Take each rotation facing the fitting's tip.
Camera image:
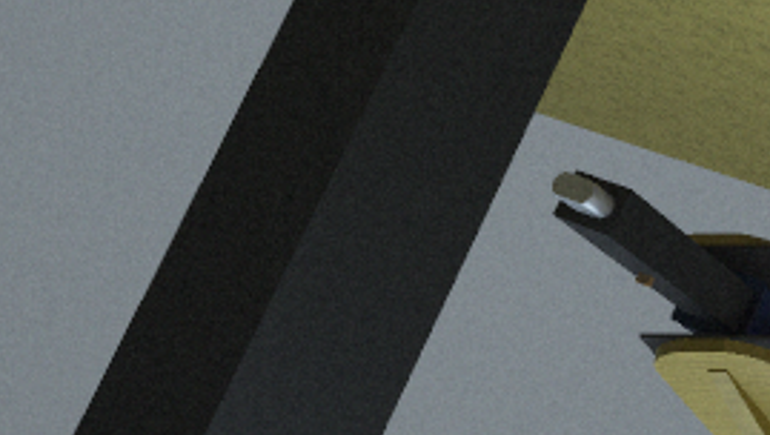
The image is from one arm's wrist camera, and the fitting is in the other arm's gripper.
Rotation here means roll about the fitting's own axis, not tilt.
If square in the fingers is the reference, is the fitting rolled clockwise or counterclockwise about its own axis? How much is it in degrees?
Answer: Clockwise, 23°
